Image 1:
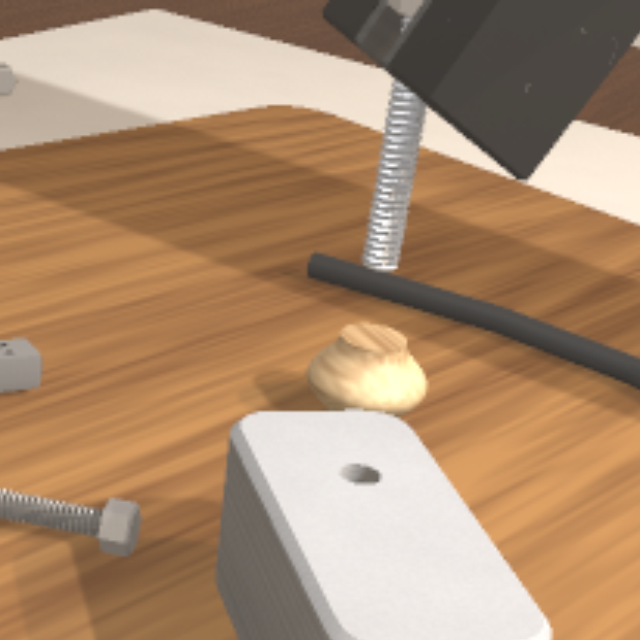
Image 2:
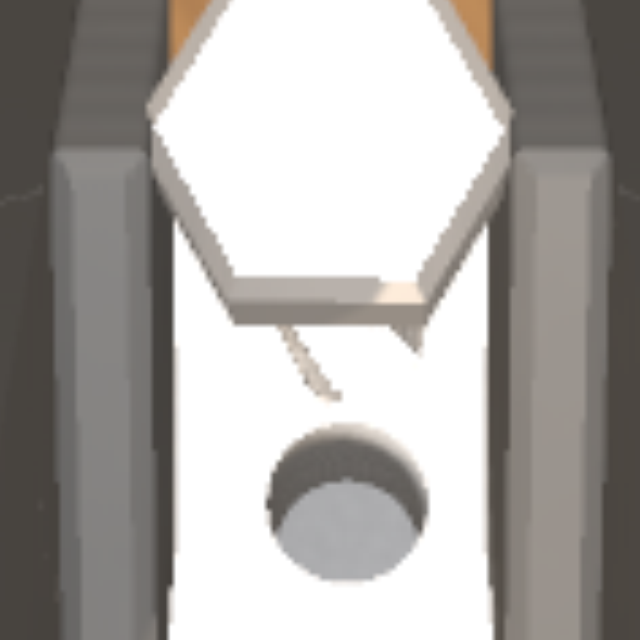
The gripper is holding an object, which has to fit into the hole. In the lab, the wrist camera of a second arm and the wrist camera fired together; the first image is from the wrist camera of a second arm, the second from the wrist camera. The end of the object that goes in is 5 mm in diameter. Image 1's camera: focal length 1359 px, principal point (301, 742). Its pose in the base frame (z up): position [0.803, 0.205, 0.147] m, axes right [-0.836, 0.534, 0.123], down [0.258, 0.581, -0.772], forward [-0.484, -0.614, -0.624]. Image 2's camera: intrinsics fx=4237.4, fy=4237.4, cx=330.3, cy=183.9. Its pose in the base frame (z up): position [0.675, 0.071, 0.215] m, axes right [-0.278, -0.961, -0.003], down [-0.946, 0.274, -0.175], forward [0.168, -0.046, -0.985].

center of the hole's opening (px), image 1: (360, 474)
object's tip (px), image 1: (379, 264)
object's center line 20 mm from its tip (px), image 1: (408, 102)
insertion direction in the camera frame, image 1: [-0.12, 0.77, 0.62]
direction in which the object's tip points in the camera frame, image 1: [-0.14, 0.77, 0.63]
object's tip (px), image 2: (346, 327)
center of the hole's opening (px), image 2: (347, 502)
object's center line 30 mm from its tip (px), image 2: (331, 165)
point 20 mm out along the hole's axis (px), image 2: (348, 442)
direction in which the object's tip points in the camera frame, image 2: [0.01, 0.16, 0.99]
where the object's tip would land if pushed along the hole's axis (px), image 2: (345, 442)
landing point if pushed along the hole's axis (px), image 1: (345, 474)
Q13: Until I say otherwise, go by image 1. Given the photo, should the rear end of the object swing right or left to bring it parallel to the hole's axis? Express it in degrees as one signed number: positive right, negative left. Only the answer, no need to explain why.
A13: -0.9
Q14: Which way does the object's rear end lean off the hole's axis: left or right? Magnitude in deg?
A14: right, 0.9°
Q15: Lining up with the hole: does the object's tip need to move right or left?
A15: right
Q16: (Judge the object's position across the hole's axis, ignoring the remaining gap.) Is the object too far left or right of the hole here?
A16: left
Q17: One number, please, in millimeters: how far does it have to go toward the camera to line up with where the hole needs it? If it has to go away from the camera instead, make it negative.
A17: -1.0 mm
